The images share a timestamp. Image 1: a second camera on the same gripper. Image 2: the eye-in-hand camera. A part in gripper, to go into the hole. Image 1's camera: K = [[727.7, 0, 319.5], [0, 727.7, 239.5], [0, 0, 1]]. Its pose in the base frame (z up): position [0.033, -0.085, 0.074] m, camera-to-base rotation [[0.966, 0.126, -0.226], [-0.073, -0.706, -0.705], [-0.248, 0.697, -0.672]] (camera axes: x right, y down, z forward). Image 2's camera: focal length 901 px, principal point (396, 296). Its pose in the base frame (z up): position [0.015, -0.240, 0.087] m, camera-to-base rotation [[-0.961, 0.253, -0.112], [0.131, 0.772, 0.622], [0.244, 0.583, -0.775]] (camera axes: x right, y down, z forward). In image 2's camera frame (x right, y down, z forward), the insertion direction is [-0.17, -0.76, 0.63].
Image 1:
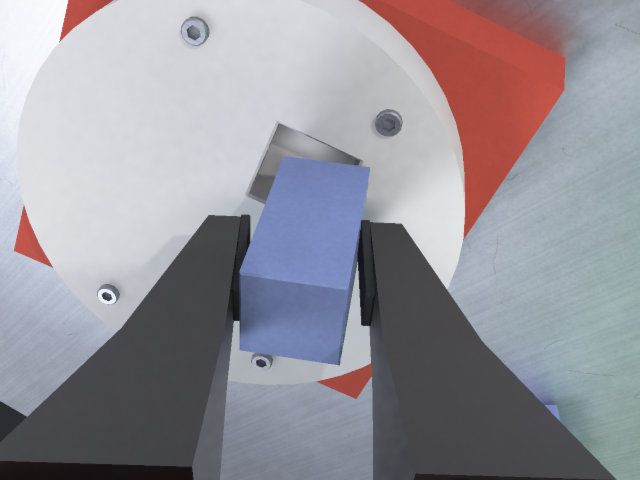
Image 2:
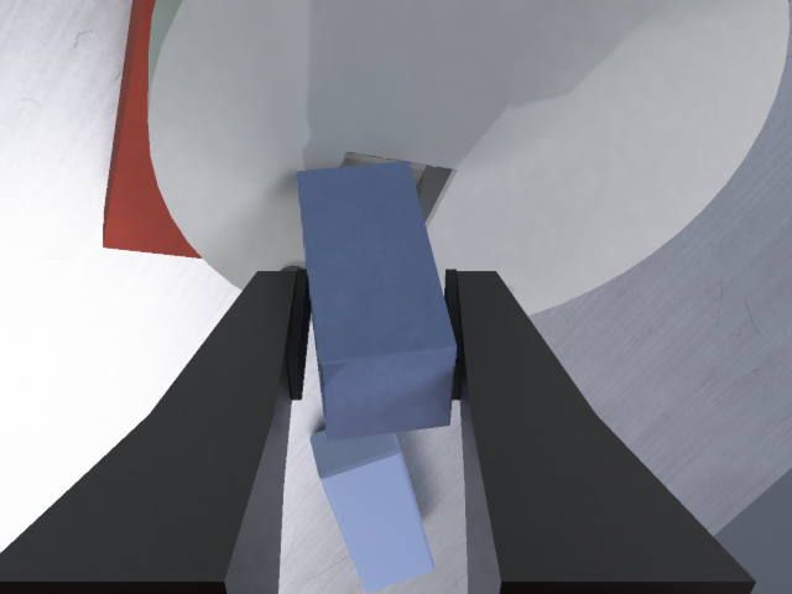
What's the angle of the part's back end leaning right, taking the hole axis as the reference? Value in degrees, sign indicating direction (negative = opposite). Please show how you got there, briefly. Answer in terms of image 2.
Leading end at (354, 207)
30 mm back along its center line: (385, 375)
If it were straight, that would be at (388, 382)
The difference has a component of 2.1 px left
At about 8.42 px/mm, that's 2.1 / 8.42 = 0.2 mm
Its back end leans asin(0.2 / 30) = 0° that way
=> 0
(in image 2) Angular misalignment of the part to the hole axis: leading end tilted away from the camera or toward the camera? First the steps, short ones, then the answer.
If it were straight, the part would be seen about 45° from end-on
It's seen about 42° from end-on
Its back end leans 45 - 42 = 3° toward the camera, so its leading end points away from the camera
=> Away
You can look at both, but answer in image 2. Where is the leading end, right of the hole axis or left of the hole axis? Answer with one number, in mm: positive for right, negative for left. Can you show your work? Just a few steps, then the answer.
Leading end at (354, 207), hole at (383, 204)
Gap along the axis ≈ 2.1 mm
Pushed straight in, it lands at (352, 197)
Its miss has a component of 28.7 px left
Scale that way ≈ 7.0 px/mm
Offset = 28.7 / 7.0 = 4.1 mm
=> -4.1
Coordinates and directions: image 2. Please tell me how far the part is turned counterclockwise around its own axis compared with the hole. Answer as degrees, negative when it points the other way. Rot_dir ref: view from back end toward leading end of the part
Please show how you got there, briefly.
Across its leading end, its midline runs from (300, 212) to (407, 201)
Matched to the hole, that would run from (301, 198) to (404, 215)
So it's rolled about 19° counterclockwise
=> 19
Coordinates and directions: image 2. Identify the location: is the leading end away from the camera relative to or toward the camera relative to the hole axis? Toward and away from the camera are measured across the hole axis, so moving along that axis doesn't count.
Toward
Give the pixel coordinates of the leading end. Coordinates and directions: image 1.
(324, 197)
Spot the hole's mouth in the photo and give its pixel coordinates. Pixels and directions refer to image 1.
(302, 178)
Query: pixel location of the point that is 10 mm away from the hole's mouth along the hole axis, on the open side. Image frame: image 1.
(292, 205)
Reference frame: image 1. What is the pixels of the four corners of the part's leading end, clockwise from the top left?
(283, 155), (370, 166), (362, 237), (281, 226)
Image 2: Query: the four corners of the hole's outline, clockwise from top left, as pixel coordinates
(347, 154), (453, 171), (414, 247), (315, 235)
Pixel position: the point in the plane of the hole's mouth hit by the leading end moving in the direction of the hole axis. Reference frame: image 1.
(325, 192)
